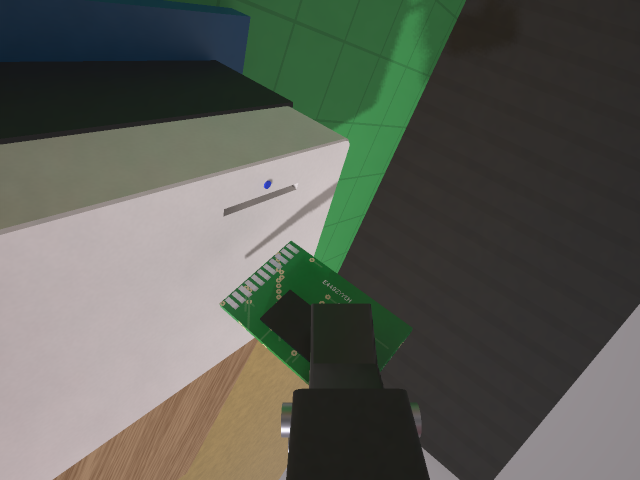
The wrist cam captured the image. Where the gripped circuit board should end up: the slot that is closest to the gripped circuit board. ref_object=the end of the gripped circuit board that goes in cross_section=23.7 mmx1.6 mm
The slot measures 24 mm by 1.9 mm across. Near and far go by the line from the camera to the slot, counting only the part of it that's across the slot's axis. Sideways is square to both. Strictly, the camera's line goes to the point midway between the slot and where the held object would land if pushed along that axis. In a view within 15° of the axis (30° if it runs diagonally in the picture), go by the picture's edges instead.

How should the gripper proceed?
Turn the gripped circuit board 22 degrees clockwise, as seen from its tail end. Move the gripped circuit board 15 mm up in the image and 8 mm closer to the camera. Then guide it straight in.
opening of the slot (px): (264, 198)
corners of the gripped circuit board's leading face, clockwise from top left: (218, 303), (290, 240), (291, 243), (220, 306)
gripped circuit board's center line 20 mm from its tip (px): (320, 322)
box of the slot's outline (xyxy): [223, 182, 298, 216]
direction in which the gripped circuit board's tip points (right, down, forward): [-0.76, -0.53, 0.38]
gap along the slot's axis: 6 mm
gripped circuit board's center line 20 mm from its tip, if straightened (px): (320, 322)
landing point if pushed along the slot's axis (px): (239, 257)
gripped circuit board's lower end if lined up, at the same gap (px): (283, 211)
